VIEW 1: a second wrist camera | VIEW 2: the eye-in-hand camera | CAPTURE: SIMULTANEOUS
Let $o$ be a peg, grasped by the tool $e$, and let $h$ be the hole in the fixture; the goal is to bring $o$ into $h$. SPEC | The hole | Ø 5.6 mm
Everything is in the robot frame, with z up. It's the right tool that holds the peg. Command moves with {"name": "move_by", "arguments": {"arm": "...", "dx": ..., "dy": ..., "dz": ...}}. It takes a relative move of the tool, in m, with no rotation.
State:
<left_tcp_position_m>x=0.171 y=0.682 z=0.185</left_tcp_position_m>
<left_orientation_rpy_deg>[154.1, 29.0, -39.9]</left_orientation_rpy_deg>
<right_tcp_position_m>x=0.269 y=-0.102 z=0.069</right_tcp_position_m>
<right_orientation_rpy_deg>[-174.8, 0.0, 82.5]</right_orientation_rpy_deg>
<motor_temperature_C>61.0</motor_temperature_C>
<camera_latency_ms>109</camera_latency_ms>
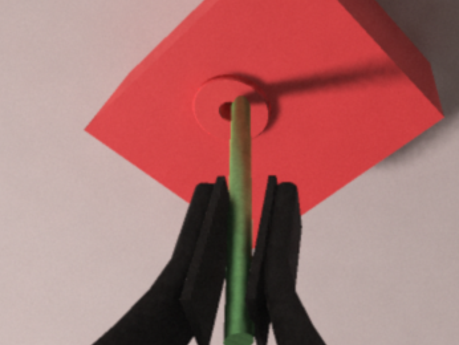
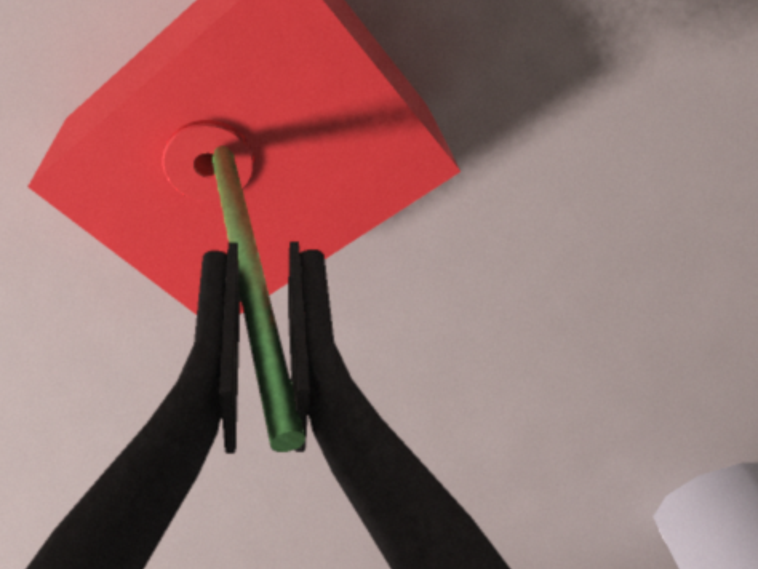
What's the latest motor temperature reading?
61.0 C
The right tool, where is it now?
x=0.269 y=-0.102 z=0.069
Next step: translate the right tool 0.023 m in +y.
{"name": "move_by", "arguments": {"arm": "right", "dx": 0.000, "dy": 0.023, "dz": 0.000}}
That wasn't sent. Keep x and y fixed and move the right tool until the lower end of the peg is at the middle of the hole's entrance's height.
{"name": "move_by", "arguments": {"arm": "right", "dx": 0.000, "dy": 0.000, "dz": 0.000}}
